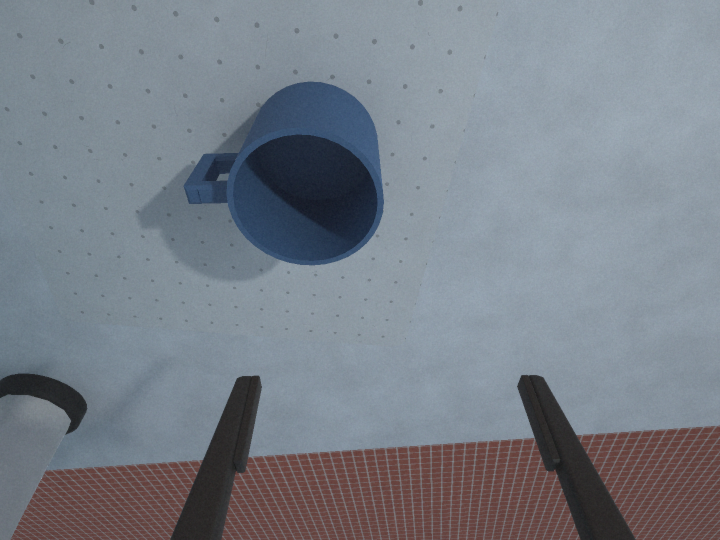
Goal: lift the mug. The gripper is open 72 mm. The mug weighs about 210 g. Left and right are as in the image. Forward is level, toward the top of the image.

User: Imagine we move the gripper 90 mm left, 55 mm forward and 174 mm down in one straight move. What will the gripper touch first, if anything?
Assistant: Nothing

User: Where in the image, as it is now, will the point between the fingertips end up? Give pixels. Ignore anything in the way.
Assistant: [195, 33]

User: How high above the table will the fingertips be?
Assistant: 40 mm

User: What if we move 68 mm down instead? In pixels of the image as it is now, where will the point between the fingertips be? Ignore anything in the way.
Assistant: [379, 239]

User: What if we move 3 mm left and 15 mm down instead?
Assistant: [378, 340]
